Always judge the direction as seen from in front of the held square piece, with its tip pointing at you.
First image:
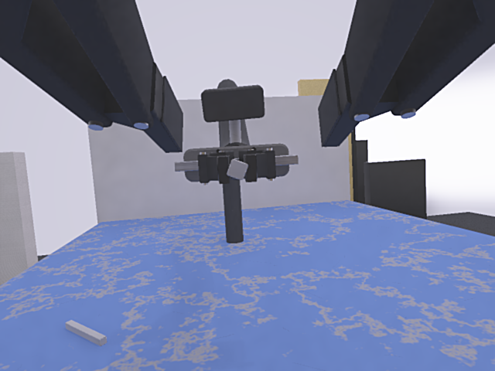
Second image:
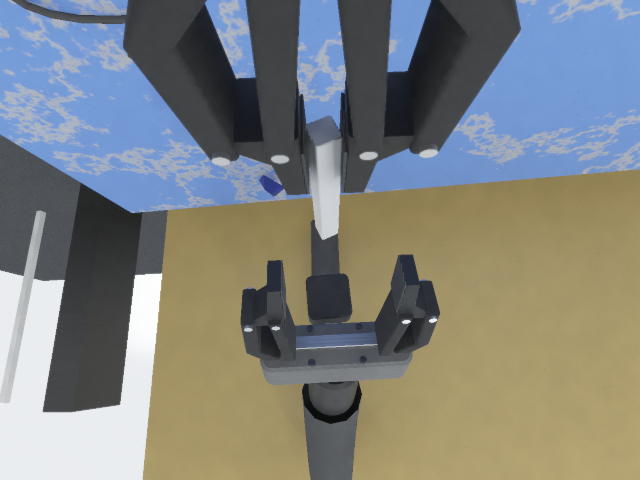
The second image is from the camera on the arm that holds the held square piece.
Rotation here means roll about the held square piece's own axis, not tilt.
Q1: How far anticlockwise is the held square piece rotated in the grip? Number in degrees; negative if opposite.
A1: -23
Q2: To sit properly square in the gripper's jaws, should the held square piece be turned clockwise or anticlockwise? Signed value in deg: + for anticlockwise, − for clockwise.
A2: 23
